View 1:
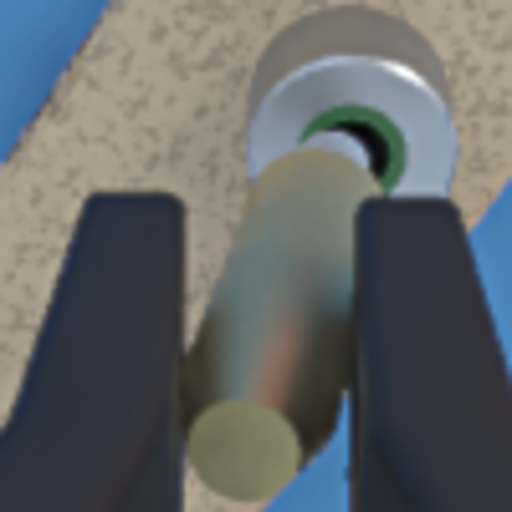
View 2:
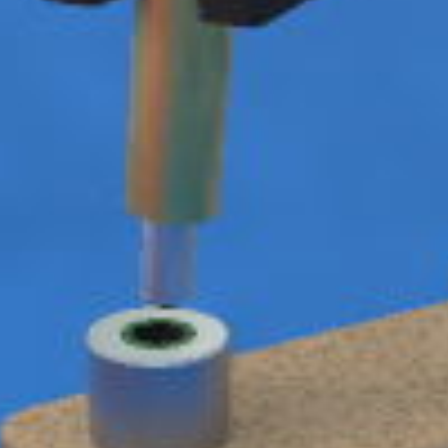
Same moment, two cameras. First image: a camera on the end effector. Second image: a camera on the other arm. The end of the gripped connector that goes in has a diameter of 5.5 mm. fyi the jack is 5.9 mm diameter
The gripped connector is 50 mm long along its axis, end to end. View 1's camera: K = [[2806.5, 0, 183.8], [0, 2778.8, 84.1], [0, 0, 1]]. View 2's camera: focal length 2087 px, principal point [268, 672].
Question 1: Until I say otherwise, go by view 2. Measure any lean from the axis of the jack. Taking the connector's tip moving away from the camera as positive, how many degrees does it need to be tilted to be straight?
-6°
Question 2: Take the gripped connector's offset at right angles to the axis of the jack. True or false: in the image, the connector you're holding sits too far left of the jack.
False
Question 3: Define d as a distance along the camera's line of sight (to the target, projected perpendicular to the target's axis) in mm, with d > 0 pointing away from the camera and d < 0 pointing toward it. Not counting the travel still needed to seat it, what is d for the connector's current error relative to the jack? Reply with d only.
-1.9
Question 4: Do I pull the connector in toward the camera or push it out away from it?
Push it out away from the camera, 1.9 mm.
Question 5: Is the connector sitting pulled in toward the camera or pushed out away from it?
Pulled in toward the camera, 1.9 mm.
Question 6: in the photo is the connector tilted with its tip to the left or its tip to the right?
left
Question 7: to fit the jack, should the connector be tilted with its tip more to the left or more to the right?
right
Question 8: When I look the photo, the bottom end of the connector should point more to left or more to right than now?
right
